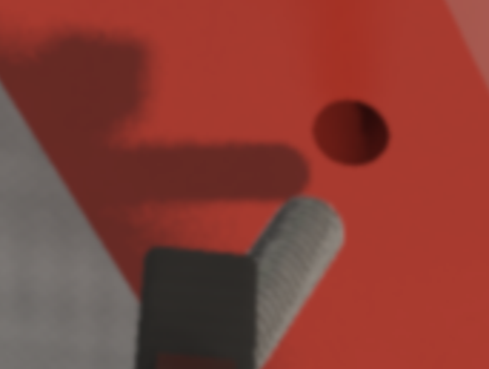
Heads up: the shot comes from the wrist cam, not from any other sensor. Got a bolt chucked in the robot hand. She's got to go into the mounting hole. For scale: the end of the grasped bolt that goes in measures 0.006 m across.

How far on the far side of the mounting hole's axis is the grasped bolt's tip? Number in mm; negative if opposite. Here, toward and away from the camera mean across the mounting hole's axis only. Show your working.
Tip at (310, 227), mounting hole at (350, 133)
Gap along the axis ≈ 10.9 mm
Pushed straight in, it lands at (328, 154)
Its miss has a component of 26.3 px farther from the camera
Scale that way ≈ 10.06 px/mm
Offset = 26.3 / 10.06 = 2.6 mm
Answer: 2.6
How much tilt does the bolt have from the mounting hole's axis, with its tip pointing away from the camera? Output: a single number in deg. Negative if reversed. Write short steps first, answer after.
Tip at (310, 227)
10 mm back along its center line: (272, 281)
If it were straight, that would be at (291, 299)
The difference has a component of 11.4 px closer to the camera
At about 10.4 px/mm, that's 11.4 / 10.4 = 1.1 mm
Its tail end leans asin(1.1 / 10) = 6° that way, so its tip points farther from the camera
Answer: 6
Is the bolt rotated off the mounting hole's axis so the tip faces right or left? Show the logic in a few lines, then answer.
Tip at (310, 227)
10 mm back along its center line: (272, 281)
If it were straight, that would be at (291, 299)
The difference has a component of 22.9 px left
At about 13.01 px/mm, that's 22.9 / 13.01 = 1.8 mm
Its tail end leans asin(1.8 / 10) = 10° that way, so its tip points right
Answer: Right
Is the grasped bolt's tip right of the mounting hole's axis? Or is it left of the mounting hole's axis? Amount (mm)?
Left, 1.4 mm
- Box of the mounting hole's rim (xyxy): [312, 99, 389, 166]
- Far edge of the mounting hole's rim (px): (342, 165)
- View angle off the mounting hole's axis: 33°
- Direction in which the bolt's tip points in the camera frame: [0.26, -0.49, 0.83]
